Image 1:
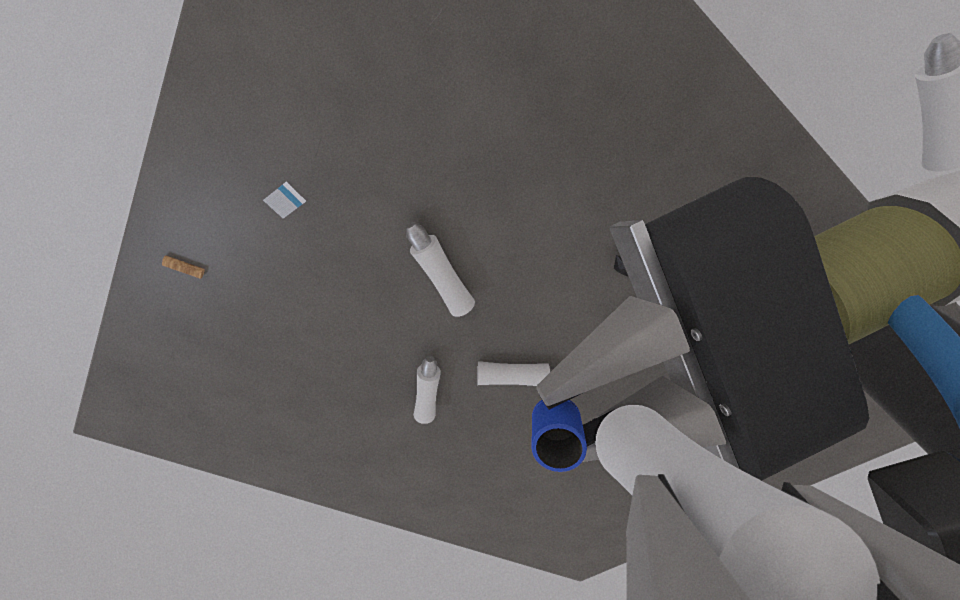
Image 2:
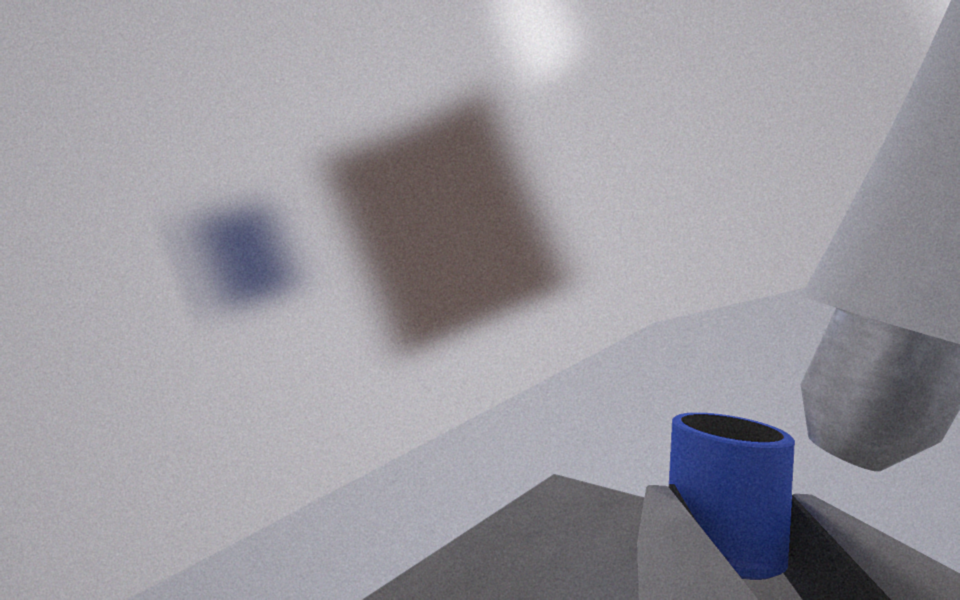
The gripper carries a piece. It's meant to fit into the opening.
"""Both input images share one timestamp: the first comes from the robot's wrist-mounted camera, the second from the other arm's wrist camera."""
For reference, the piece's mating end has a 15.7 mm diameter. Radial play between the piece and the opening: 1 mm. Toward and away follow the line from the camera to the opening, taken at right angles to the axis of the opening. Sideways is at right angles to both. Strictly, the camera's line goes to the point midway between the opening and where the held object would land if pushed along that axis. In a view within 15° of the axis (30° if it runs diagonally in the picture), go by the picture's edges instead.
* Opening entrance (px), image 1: (559, 448)
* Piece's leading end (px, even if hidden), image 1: (616, 427)
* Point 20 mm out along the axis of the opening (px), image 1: (562, 482)
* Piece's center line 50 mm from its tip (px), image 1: (675, 480)
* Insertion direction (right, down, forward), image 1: [0.13, -0.24, 0.96]
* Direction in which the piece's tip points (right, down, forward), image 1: [0.03, 0.04, 1.00]
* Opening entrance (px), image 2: (729, 426)
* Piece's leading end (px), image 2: (843, 451)
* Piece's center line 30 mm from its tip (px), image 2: (946, 251)
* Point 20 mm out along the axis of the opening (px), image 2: (735, 326)
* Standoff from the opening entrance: 3.9 mm
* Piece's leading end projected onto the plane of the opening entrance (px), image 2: (842, 478)
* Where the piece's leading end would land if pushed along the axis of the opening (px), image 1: (614, 421)

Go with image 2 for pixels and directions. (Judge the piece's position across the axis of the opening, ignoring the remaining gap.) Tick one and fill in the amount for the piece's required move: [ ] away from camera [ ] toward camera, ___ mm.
Away from camera, 17.6 mm

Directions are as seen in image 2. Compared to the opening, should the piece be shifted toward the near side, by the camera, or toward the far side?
Toward the far side, 17.6 mm.

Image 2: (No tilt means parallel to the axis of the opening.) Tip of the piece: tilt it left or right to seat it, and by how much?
Right by 17°

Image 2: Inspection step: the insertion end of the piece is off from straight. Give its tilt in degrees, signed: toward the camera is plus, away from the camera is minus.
-3°

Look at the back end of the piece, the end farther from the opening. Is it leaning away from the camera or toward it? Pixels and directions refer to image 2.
Toward it
